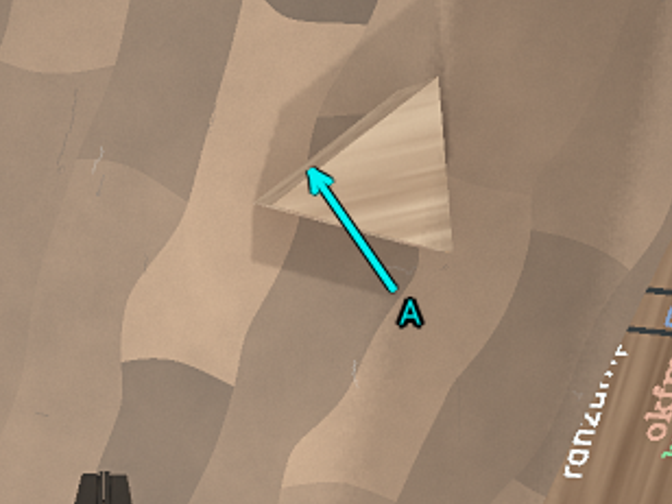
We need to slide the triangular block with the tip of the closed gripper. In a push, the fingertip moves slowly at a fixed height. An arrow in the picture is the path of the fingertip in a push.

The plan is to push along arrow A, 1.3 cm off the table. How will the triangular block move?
It slides, and turns clockwise by about 25° (seen from above).
